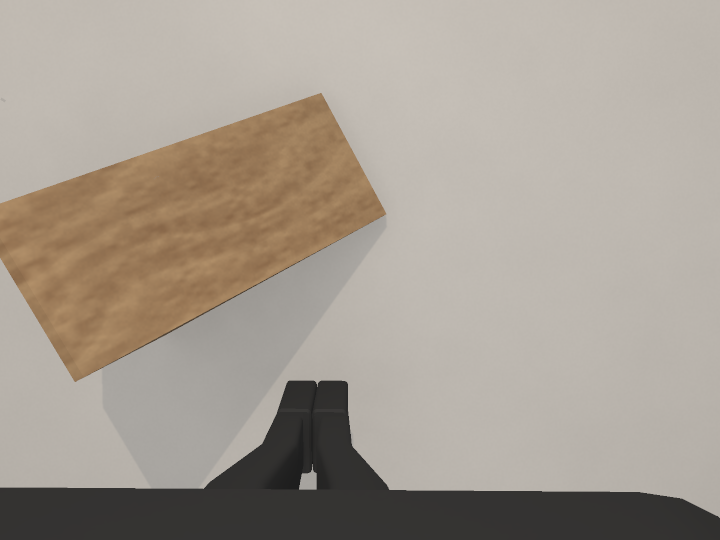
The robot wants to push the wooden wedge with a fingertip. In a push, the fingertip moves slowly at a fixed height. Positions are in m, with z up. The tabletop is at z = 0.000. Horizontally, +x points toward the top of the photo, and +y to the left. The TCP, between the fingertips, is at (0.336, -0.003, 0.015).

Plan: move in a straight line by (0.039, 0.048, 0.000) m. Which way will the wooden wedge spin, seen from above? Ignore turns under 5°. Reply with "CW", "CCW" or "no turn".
CW

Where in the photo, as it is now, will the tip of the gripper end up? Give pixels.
(125, 256)

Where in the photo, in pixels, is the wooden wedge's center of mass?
(191, 235)

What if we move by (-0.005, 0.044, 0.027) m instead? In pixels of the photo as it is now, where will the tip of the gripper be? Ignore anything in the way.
(87, 483)
